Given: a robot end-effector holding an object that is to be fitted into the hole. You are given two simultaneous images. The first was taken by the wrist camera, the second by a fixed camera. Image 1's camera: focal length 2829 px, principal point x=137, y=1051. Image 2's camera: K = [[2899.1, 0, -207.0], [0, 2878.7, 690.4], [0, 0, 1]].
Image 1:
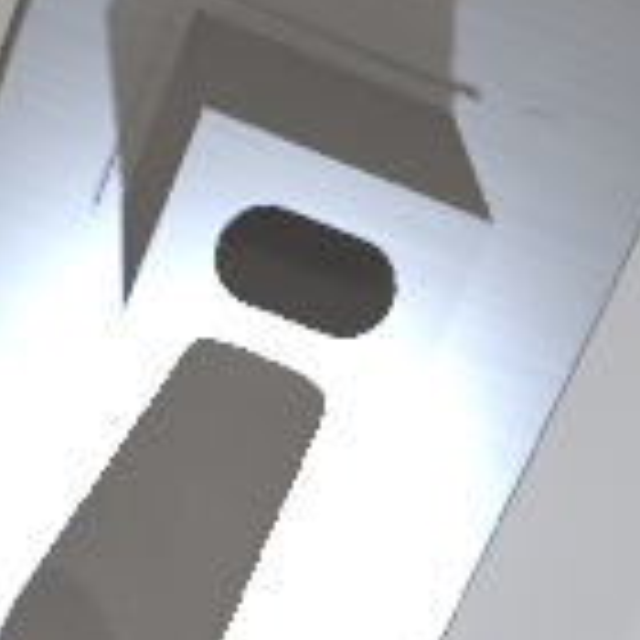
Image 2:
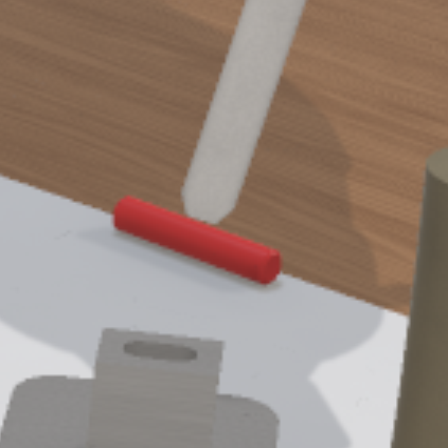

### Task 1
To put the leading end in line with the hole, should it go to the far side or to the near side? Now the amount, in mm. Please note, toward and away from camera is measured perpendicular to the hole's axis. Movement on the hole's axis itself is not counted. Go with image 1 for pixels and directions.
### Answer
Far side, 3 mm

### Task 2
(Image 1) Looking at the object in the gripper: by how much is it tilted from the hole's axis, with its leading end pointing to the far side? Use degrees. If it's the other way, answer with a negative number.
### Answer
7

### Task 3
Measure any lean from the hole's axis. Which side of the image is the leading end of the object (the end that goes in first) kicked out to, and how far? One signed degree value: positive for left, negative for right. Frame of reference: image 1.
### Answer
-9°

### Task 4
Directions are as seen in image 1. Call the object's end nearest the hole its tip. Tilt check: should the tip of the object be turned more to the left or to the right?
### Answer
left

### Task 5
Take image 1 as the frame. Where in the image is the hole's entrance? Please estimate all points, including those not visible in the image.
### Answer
x=305, y=272

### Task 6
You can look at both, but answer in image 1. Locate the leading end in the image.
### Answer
x=260, y=372

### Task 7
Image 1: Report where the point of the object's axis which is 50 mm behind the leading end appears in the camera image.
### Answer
x=147, y=574

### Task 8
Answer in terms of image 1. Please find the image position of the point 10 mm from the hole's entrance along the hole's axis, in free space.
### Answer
x=312, y=310

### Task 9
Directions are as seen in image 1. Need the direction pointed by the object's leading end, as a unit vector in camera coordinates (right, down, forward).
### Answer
[0.17, -0.44, 0.88]

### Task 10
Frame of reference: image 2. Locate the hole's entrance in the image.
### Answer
x=160, y=351

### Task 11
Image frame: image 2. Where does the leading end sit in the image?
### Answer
x=201, y=218

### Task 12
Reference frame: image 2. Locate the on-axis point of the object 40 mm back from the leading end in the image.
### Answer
x=263, y=37

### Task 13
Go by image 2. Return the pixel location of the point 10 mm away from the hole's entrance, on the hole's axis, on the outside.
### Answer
x=165, y=307

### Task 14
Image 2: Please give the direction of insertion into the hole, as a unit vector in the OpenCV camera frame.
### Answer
[-0.04, 0.86, 0.51]

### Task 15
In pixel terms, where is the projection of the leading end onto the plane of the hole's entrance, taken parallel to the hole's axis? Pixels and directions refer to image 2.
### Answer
x=185, y=354

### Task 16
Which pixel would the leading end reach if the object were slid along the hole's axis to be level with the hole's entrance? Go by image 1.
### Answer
x=246, y=250

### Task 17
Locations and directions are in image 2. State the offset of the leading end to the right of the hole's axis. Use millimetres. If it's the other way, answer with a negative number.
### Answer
5

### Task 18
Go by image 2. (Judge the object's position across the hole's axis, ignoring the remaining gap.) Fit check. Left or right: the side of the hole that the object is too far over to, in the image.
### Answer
Right
